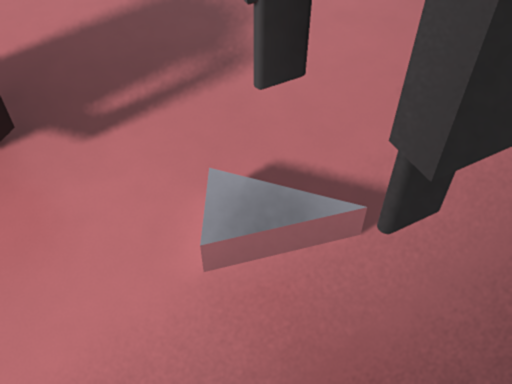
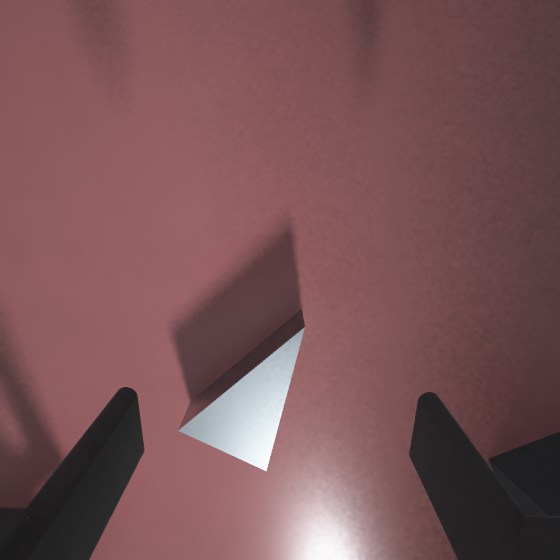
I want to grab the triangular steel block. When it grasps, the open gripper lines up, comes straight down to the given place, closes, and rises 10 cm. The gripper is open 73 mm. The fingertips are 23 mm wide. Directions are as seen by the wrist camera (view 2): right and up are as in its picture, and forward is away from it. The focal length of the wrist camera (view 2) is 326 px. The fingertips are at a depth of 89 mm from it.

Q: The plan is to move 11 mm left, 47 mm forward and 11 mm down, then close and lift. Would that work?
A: Yes

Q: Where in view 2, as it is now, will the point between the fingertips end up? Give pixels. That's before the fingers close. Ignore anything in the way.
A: (252, 399)

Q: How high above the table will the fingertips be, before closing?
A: 9 mm
